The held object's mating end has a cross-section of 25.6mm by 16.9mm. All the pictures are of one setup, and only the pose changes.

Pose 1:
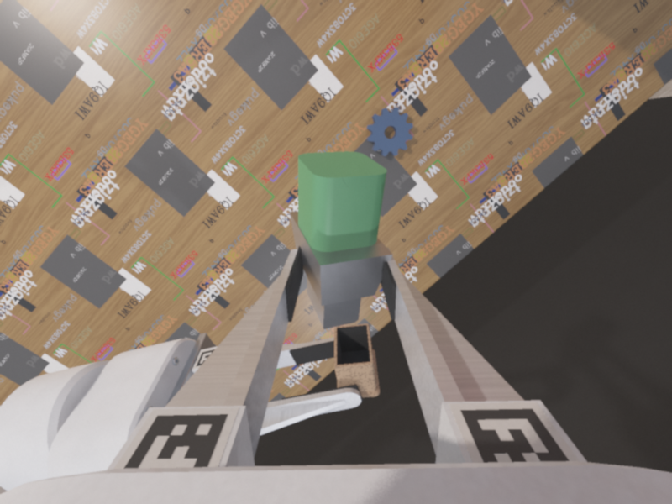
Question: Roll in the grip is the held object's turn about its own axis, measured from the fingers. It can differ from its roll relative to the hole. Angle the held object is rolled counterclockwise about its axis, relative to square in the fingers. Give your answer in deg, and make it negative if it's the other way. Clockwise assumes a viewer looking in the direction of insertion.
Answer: +20.2

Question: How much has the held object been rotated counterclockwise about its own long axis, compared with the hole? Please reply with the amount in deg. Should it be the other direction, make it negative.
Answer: +20.6

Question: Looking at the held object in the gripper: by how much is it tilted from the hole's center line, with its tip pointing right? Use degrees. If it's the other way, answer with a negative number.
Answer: -11.3

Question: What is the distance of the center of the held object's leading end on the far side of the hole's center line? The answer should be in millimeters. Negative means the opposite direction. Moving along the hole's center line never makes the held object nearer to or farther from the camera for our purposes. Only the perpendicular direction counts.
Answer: -4

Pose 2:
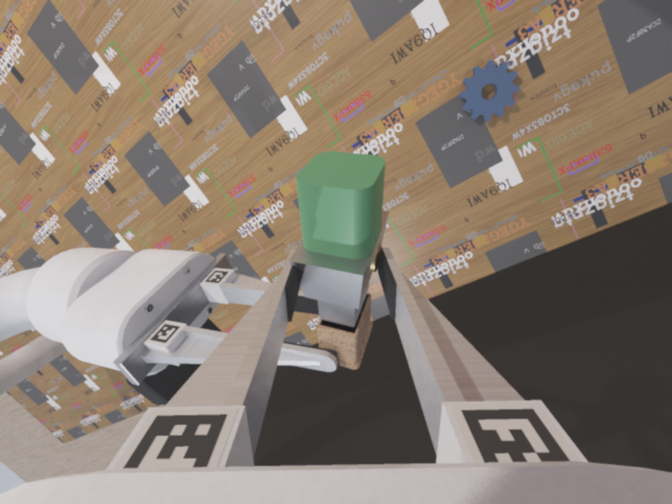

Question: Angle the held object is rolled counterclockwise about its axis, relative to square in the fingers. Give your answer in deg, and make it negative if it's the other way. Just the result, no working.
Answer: -19.2

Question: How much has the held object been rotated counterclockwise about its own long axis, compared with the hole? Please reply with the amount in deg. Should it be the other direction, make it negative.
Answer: 0.0

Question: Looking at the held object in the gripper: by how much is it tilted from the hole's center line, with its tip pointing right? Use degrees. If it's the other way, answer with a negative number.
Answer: +0.3

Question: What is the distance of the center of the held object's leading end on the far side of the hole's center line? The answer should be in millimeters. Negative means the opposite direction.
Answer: 0

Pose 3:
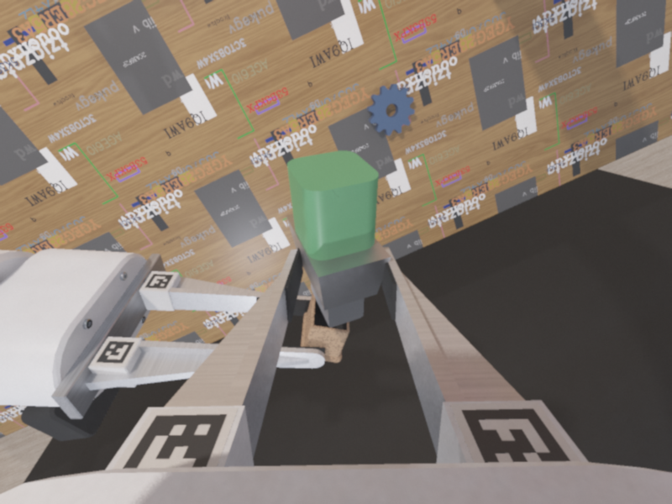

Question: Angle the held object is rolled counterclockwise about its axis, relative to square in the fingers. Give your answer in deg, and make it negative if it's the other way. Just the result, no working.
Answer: +21.1

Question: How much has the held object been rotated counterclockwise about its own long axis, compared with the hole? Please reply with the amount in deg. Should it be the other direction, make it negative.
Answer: +21.5

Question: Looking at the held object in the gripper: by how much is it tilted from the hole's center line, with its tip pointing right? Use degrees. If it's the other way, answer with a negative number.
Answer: +14.3

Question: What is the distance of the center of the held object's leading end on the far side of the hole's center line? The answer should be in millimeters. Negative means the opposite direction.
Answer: -9

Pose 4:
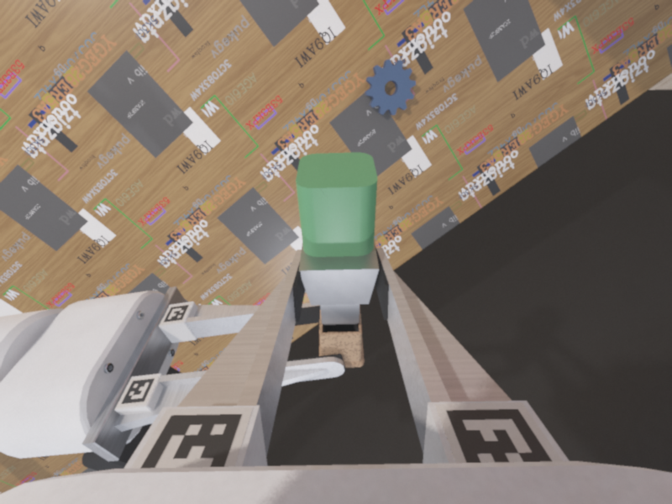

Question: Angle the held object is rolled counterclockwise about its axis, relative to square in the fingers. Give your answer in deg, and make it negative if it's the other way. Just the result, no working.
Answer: 0.0

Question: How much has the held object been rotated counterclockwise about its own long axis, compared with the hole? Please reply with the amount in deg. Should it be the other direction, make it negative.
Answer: 0.0

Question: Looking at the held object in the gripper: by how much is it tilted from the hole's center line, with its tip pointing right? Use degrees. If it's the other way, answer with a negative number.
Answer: 0.0

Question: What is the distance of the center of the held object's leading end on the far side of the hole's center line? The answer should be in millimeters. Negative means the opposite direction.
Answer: 0

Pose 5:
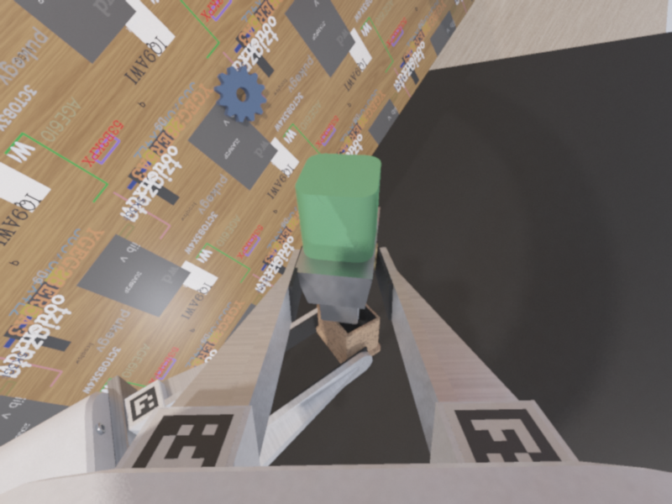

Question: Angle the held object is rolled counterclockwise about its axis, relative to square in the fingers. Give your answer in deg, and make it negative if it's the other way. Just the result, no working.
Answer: -9.5

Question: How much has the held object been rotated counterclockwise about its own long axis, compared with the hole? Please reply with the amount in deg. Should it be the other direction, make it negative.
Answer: -42.1

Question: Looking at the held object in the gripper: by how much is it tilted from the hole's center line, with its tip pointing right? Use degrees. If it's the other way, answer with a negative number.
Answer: +0.3

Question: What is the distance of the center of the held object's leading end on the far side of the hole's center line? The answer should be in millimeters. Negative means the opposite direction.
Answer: +1

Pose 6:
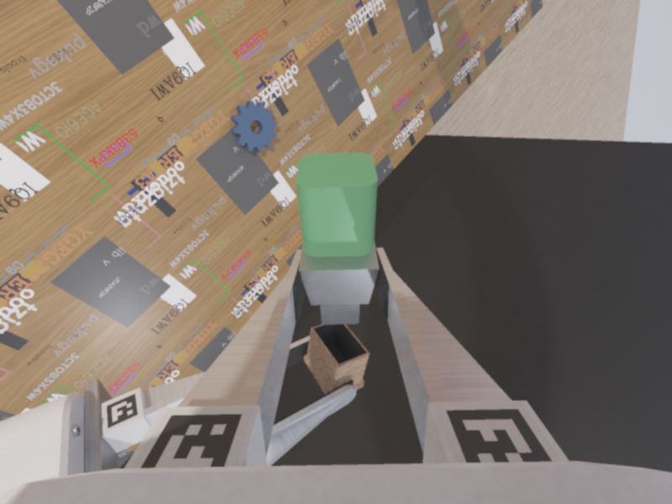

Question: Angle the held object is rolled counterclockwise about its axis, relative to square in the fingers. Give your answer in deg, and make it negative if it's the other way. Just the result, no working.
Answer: 0.0

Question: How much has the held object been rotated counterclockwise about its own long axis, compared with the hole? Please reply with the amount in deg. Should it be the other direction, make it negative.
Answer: -31.0

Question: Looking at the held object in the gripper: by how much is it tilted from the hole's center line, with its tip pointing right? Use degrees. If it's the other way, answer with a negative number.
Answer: +8.5

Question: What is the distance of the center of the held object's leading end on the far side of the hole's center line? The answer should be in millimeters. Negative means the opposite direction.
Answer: 0

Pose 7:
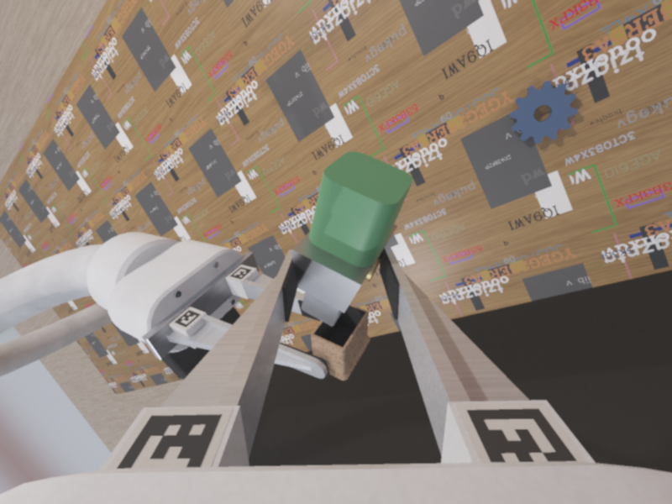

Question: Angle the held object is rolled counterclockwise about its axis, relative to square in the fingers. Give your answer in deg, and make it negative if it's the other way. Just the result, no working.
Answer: -26.2

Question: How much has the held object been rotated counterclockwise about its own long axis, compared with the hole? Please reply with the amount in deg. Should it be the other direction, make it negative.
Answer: +4.4

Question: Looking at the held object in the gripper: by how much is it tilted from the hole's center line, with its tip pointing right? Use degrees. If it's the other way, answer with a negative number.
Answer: -14.3

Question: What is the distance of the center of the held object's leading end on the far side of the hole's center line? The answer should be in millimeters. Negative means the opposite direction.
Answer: -1

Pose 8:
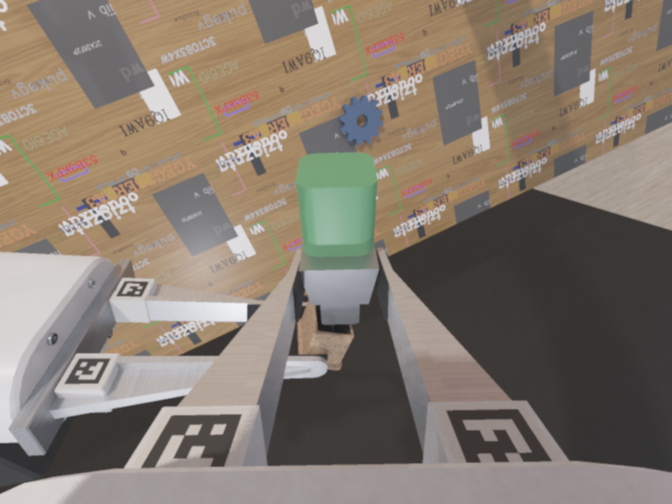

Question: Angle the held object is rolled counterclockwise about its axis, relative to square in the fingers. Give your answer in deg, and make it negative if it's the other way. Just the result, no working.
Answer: 0.0

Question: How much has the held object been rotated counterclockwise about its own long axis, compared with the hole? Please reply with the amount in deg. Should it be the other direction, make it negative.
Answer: -6.6

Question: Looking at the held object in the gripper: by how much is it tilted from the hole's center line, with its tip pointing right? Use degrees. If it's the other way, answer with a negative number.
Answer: +17.5

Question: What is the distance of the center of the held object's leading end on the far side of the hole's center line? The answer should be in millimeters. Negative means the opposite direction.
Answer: -3
